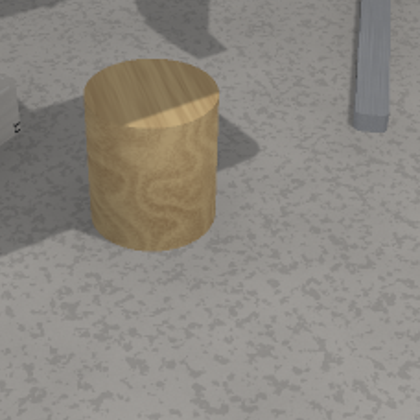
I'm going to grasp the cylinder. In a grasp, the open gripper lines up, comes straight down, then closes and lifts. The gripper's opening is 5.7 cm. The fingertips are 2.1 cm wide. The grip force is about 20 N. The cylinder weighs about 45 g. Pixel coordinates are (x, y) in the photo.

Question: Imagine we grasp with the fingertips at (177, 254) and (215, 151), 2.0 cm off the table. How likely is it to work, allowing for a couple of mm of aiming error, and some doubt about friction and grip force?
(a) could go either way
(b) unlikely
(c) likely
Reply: b
